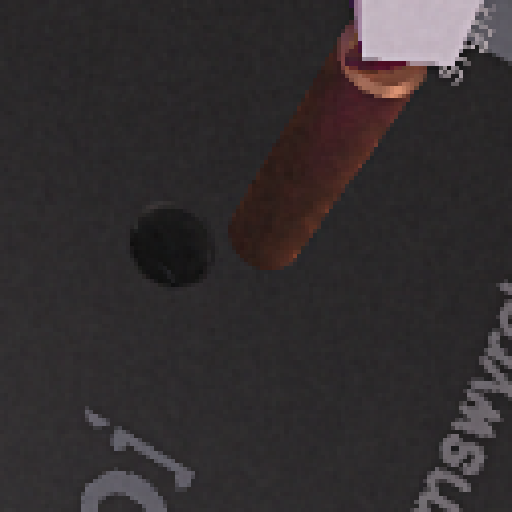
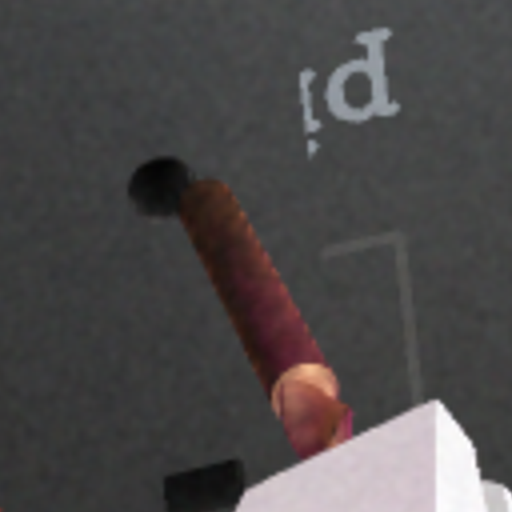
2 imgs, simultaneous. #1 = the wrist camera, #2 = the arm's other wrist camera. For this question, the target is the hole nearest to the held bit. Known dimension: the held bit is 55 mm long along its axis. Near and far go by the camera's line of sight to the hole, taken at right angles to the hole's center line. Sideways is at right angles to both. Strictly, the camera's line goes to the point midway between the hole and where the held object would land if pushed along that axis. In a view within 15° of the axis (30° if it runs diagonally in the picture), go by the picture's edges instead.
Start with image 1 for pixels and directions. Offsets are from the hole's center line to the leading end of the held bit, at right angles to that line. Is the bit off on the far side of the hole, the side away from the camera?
No
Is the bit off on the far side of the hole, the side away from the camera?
No
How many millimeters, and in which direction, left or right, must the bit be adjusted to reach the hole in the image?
3.6 mm, left
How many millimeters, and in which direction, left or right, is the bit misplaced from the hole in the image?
3.6 mm, right
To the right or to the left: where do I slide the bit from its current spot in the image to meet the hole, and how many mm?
To the left, 3.6 mm
